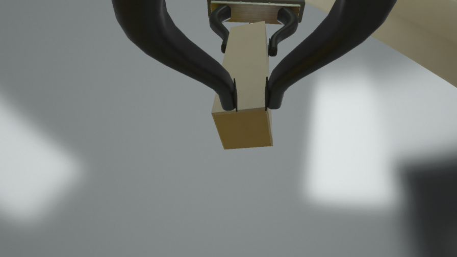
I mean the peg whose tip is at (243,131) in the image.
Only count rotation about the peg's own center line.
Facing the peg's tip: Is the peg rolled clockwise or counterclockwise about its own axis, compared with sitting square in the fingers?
counterclockwise
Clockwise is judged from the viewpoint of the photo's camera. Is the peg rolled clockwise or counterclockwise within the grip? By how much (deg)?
12.6° counterclockwise
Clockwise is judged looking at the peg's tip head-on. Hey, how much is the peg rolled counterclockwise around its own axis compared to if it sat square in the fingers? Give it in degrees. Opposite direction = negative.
12.6
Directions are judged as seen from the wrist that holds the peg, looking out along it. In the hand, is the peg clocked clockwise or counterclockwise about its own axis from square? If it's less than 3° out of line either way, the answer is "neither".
clockwise
